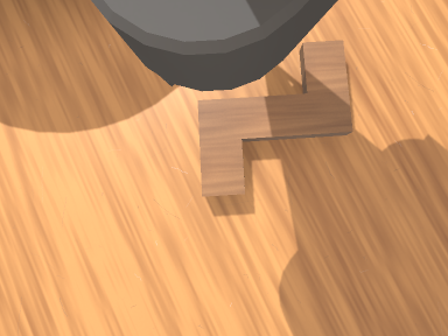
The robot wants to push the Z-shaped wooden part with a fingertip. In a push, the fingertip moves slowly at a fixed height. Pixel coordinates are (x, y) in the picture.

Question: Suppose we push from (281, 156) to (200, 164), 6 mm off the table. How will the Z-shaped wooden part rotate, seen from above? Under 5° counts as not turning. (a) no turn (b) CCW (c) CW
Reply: c
